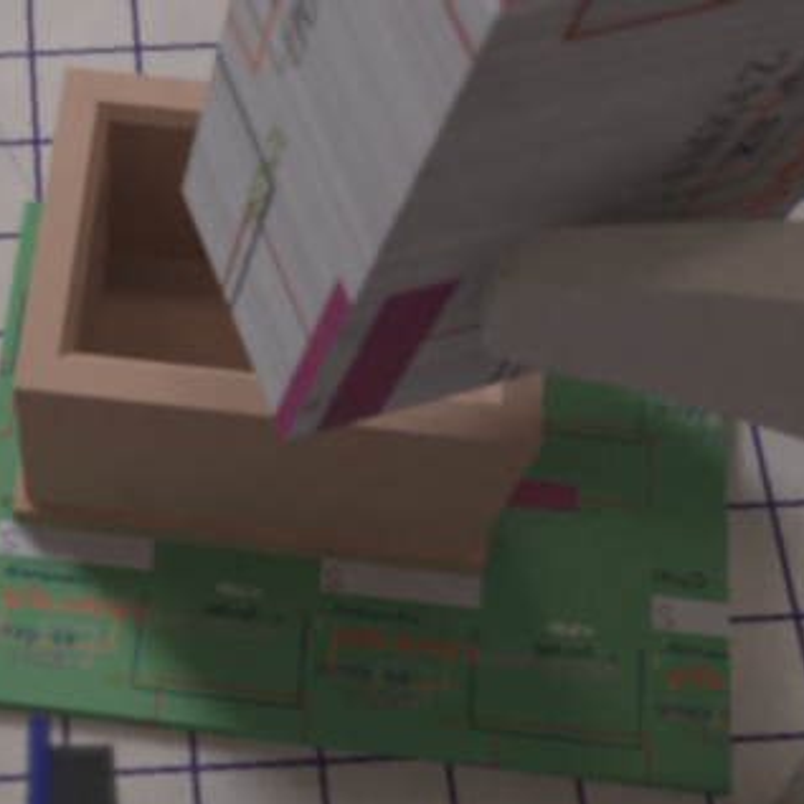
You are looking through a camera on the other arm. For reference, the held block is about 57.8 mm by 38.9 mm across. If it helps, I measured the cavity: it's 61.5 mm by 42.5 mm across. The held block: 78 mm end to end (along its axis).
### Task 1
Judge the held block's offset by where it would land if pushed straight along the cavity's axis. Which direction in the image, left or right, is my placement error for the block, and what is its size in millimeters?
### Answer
Right, 19.5 mm
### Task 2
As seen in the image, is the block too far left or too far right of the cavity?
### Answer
Too far right
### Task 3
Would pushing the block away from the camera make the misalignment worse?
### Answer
No
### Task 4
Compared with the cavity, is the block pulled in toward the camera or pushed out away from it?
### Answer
Pulled in
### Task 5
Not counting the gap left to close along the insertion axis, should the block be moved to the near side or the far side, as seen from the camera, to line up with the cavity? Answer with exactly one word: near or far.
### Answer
far
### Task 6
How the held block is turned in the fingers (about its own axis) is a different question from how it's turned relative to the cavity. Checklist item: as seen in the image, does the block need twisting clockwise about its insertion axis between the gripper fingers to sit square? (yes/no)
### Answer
Yes
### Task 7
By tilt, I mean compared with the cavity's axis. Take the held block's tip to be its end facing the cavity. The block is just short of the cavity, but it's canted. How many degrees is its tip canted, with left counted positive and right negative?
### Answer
+6°
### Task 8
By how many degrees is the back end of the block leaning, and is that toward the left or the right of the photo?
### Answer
6°, toward the right.
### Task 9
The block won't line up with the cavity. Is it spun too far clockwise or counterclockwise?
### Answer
It's spun 26° too far counterclockwise.
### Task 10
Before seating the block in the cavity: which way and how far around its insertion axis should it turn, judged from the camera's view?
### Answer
clockwise 26°
